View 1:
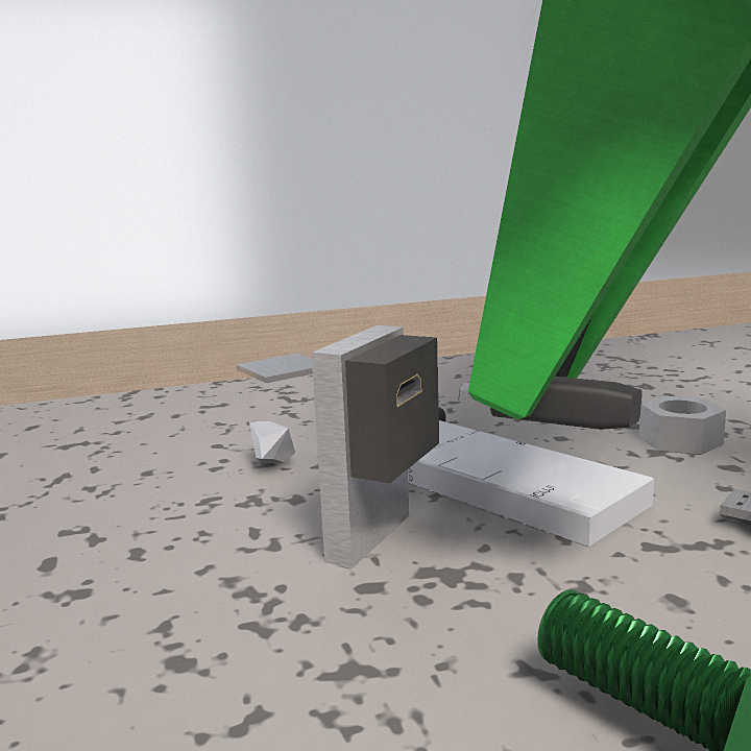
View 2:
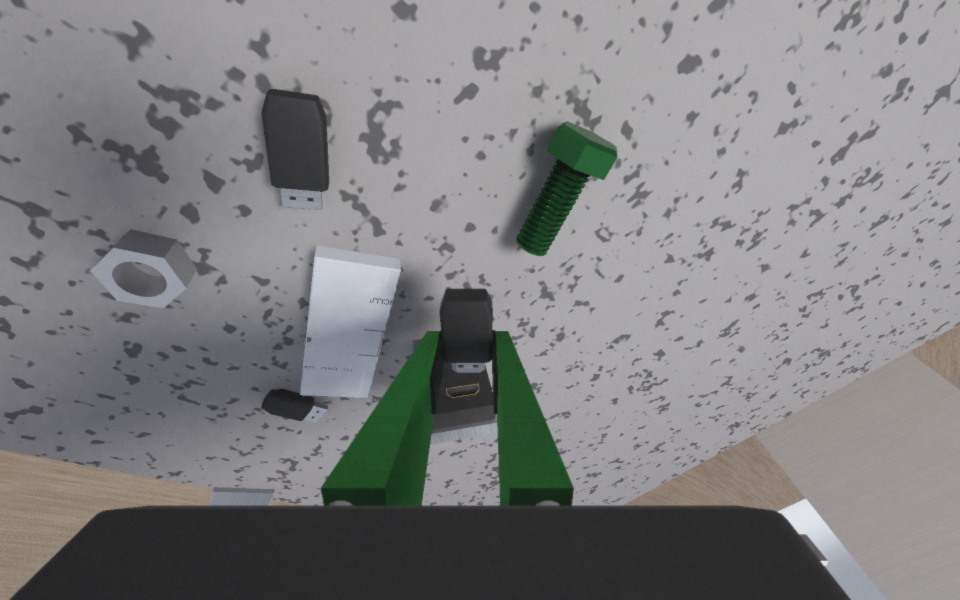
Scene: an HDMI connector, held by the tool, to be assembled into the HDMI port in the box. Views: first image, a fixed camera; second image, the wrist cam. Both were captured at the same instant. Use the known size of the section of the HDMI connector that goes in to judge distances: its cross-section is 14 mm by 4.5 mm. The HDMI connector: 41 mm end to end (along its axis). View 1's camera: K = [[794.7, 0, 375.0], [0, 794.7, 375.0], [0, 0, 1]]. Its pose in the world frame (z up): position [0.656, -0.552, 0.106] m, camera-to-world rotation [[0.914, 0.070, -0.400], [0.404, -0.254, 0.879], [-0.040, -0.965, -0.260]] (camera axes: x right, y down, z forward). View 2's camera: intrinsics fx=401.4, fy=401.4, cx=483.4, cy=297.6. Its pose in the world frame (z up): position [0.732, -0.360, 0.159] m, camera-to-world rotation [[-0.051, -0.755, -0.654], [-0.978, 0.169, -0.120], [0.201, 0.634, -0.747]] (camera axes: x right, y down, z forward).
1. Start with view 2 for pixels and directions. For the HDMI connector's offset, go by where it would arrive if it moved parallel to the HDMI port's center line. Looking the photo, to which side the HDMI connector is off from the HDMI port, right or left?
Right
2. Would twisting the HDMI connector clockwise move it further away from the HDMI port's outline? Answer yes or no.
Yes
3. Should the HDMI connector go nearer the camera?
No
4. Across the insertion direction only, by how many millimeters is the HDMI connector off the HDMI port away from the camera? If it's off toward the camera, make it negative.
-2 mm
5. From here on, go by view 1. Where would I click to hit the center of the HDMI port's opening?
(409, 389)
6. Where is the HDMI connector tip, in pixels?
(468, 389)
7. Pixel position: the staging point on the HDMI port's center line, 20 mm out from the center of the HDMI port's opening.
(480, 396)
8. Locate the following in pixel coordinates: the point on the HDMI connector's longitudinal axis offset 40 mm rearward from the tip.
(633, 407)
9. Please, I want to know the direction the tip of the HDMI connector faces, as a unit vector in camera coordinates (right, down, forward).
[-0.89, -0.09, 0.44]
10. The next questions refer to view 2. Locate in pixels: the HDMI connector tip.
(468, 368)
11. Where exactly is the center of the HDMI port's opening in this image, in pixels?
(463, 391)
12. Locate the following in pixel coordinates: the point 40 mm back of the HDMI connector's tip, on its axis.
(465, 296)
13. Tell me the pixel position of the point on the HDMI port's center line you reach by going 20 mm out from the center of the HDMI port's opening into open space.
(462, 362)
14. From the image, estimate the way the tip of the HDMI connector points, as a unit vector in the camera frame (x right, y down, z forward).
[0.00, 0.77, 0.64]
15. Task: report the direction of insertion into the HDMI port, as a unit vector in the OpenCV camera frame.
[-0.02, 0.76, 0.64]
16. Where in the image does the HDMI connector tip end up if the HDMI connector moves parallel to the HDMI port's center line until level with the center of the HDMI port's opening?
(468, 394)
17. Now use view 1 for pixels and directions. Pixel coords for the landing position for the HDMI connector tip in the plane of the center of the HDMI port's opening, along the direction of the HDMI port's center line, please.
(405, 383)
